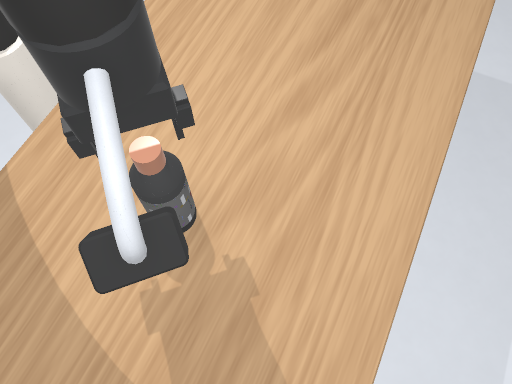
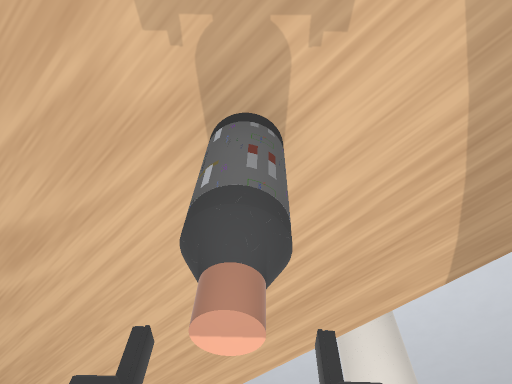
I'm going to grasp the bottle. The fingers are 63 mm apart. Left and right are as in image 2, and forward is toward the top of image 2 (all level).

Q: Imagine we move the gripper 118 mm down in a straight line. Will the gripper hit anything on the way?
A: Yes.
